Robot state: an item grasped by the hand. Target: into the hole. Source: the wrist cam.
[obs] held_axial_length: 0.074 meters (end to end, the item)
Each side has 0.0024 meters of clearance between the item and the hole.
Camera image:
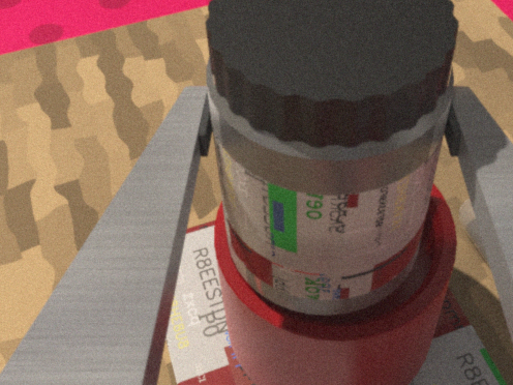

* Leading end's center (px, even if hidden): [323, 231]
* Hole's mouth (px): [334, 226]
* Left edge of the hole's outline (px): [235, 220]
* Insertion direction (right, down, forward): [0.00, 0.70, 0.71]
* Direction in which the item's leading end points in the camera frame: [0.00, 0.70, 0.71]
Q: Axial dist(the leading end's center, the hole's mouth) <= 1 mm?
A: No
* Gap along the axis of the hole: 0.003 m
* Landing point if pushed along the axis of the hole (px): [322, 238]
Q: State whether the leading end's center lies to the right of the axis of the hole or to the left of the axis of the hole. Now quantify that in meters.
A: Left, 0.003 m
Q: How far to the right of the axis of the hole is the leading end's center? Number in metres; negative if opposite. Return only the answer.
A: -0.003
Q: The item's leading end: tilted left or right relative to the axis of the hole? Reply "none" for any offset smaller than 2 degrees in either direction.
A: none
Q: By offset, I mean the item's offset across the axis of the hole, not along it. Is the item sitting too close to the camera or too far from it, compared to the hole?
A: Too close
